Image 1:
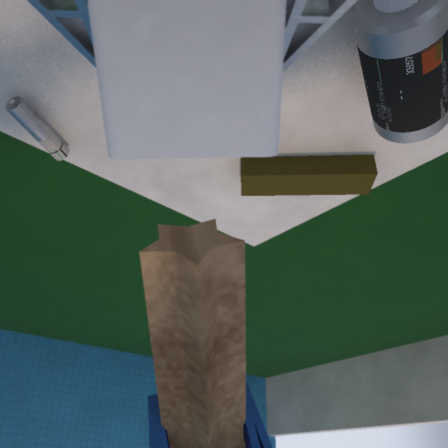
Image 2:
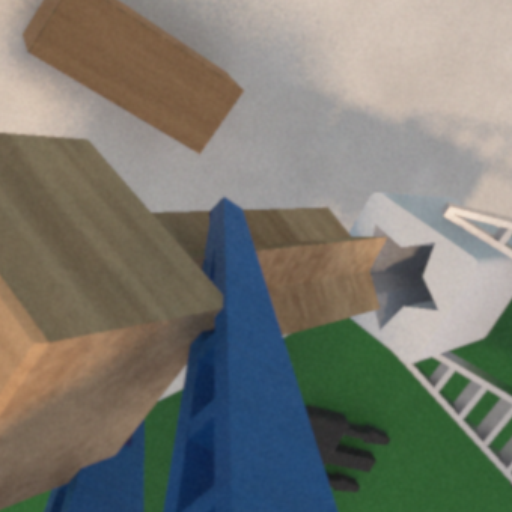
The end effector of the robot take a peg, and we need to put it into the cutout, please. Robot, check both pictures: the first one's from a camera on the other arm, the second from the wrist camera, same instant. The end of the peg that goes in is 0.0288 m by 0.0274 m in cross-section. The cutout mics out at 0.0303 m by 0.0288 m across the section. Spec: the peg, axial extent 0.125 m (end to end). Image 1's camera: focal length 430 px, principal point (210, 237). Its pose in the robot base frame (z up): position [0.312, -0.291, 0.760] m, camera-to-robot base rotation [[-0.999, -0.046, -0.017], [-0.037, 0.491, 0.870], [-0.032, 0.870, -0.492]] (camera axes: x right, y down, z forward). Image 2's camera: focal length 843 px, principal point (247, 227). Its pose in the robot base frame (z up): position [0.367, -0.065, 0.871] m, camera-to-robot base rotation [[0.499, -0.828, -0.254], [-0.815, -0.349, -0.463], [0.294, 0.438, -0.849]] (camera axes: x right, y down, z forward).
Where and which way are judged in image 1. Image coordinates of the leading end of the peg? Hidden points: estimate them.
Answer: (191, 238)
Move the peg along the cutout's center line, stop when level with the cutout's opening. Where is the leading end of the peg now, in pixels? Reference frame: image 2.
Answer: (388, 261)
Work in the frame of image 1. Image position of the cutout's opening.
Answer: (196, 135)
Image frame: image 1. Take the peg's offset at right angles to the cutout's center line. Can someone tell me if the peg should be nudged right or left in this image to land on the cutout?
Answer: It should be nudged right.
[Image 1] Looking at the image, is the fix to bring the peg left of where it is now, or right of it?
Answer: The fix is to bring it right.
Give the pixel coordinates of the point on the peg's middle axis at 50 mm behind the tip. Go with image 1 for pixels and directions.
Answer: (200, 373)
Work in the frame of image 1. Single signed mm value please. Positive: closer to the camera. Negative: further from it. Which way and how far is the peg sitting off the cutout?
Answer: -3.8
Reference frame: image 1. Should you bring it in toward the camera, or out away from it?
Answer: In toward the camera
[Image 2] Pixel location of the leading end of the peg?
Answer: (339, 265)
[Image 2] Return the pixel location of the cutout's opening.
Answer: (393, 276)
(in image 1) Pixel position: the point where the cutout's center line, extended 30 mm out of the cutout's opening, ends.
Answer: (200, 245)
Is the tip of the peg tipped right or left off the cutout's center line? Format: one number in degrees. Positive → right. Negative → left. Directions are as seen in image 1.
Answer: -1
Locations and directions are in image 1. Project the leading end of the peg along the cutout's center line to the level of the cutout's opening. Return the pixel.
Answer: (185, 131)
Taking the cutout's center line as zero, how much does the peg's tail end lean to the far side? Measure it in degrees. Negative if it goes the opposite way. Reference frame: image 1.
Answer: -1
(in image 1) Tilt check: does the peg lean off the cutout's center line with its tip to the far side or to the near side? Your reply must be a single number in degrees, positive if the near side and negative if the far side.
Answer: -1
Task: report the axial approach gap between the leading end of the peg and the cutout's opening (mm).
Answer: 29.8 mm
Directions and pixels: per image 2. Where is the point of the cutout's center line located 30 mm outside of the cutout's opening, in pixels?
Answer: (344, 283)
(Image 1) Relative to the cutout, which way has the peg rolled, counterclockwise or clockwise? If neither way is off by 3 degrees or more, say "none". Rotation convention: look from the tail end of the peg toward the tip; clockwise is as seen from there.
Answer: clockwise
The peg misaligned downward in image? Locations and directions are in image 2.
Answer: No
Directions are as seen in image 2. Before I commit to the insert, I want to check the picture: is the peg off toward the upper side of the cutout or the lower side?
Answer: It's off toward the upper side in the picture.
